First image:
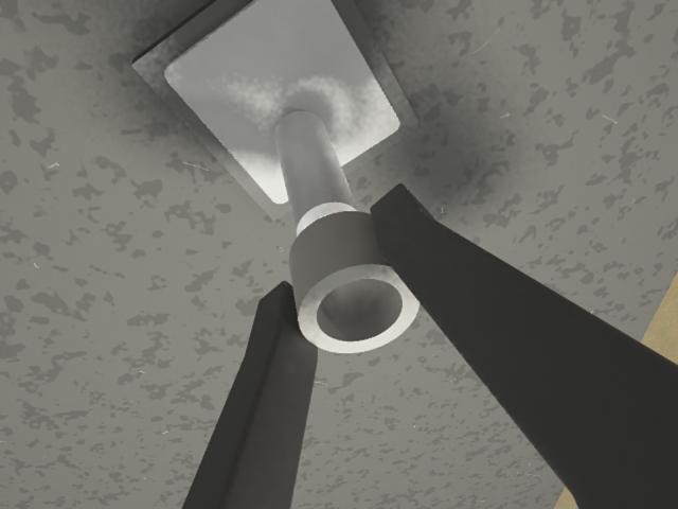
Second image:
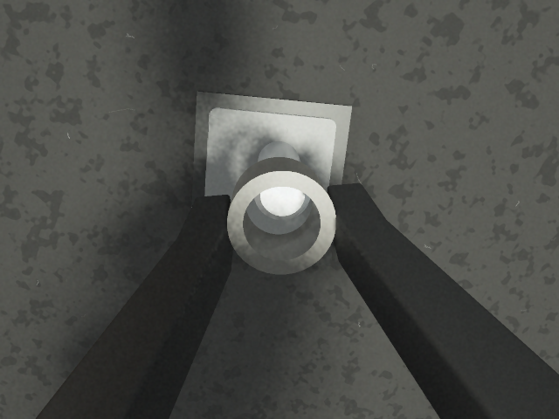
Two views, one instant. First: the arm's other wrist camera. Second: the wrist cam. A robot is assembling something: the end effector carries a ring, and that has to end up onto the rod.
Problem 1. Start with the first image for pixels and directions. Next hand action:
Move the ring 1 mm left and 1 mm away from the camera. Then push it straight on.
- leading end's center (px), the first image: (343, 255)
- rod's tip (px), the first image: (331, 235)
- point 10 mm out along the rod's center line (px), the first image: (339, 260)
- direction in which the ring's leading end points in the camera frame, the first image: [-0.18, -0.63, 0.76]
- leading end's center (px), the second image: (278, 202)
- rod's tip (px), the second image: (282, 194)
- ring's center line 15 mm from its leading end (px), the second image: (281, 219)
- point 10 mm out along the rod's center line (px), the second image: (283, 203)
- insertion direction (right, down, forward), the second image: [-0.02, -0.27, 0.96]
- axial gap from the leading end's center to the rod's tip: 9 mm
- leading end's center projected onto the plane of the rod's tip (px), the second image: (278, 194)
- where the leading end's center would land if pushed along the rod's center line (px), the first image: (335, 232)
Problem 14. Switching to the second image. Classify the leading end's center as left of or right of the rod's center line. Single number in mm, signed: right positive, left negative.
-1
